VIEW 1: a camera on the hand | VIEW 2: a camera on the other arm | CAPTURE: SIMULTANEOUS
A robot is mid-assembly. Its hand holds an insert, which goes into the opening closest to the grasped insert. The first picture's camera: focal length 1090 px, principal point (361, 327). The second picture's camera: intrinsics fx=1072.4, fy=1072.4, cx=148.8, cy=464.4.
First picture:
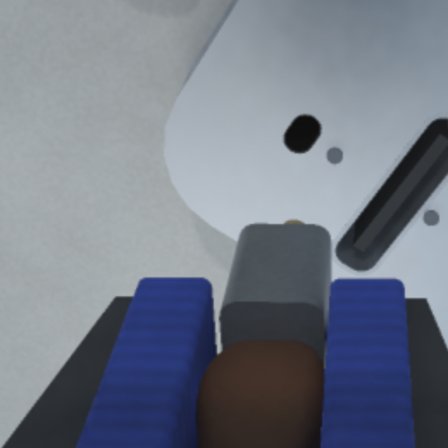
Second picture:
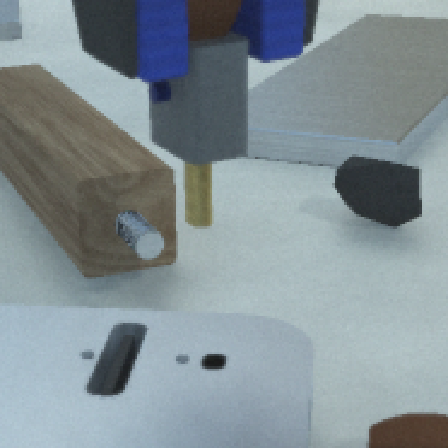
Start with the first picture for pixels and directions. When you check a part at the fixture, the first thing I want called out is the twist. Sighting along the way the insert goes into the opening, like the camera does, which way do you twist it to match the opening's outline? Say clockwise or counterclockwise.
clockwise
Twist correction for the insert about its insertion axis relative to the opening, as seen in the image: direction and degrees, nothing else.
clockwise 34°
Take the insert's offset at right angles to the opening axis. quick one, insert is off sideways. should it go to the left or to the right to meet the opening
to the left
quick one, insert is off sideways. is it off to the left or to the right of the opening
to the right
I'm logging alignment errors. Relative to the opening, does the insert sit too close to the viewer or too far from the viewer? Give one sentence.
It sits too far from the viewer.
